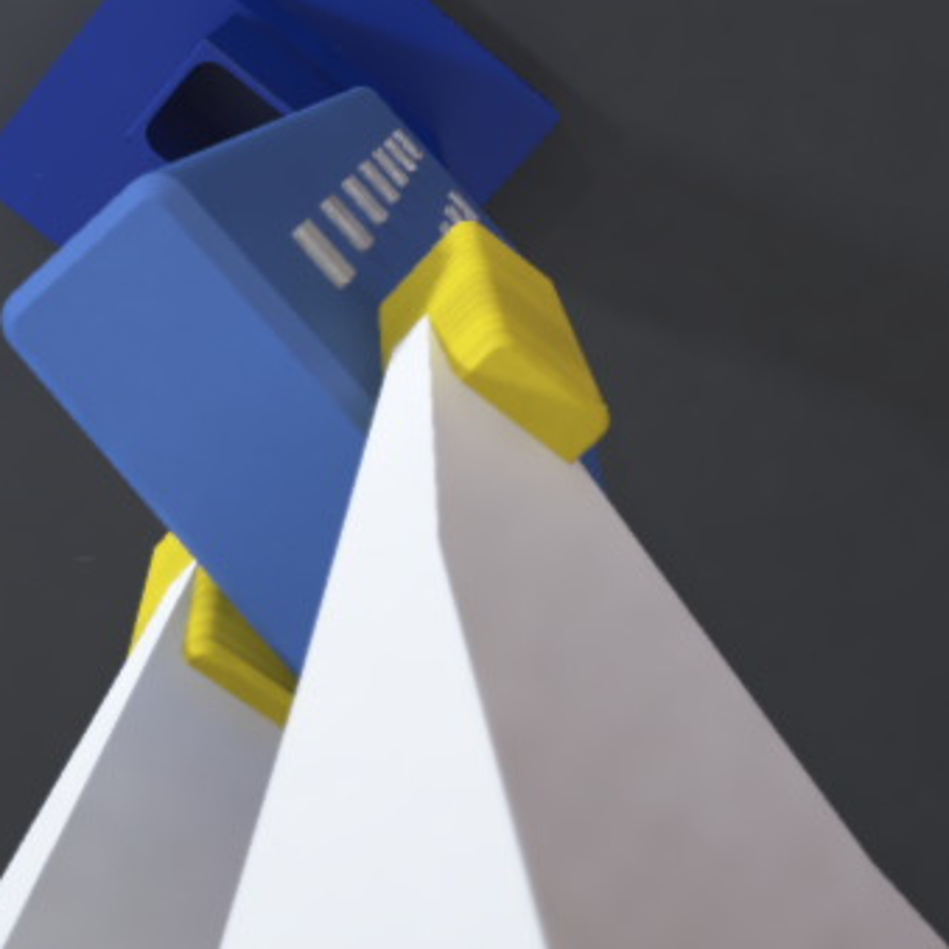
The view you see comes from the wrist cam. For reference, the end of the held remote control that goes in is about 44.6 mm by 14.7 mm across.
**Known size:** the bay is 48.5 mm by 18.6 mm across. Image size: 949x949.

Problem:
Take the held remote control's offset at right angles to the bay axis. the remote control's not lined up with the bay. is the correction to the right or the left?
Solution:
to the left

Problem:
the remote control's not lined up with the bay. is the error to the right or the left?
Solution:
to the right

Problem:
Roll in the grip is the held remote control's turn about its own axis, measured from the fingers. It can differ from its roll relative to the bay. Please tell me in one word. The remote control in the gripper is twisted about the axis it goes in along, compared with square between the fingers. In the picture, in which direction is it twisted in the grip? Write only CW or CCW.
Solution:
CW

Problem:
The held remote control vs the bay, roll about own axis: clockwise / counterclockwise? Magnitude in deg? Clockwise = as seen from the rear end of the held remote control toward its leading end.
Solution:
Clockwise, 7°

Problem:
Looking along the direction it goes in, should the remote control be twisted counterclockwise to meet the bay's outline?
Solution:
Yes.

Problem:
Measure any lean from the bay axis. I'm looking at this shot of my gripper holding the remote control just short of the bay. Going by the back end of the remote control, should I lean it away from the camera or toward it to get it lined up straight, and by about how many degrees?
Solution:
Away from the camera, 6°

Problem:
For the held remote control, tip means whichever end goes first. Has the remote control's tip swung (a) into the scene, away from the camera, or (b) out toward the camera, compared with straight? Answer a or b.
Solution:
a

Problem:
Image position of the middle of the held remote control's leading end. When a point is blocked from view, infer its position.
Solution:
[428, 222]

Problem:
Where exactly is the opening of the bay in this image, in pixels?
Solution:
[285, 188]

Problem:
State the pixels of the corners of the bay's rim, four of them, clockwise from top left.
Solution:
[205, 51], [434, 238], [361, 319], [135, 137]

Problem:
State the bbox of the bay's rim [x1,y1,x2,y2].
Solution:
[135, 51, 434, 319]

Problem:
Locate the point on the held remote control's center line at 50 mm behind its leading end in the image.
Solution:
[399, 305]

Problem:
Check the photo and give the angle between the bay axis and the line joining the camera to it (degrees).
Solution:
16°

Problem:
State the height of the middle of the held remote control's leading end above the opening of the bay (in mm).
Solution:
15.1 mm

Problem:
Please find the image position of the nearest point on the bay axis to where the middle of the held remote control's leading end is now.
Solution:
[276, 214]

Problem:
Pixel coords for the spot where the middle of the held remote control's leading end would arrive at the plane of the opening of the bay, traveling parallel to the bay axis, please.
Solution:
[424, 195]
